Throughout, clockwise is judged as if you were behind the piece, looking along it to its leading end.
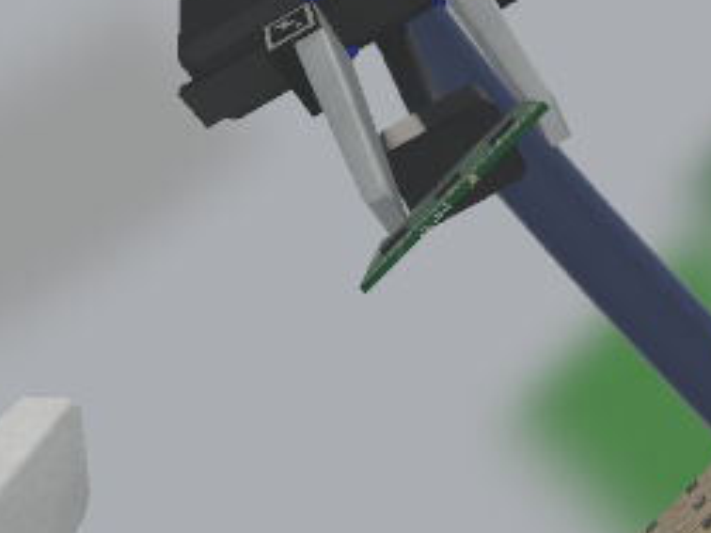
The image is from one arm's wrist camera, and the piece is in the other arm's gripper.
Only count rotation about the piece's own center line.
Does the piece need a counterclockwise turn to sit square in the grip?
yes
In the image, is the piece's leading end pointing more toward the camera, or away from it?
toward
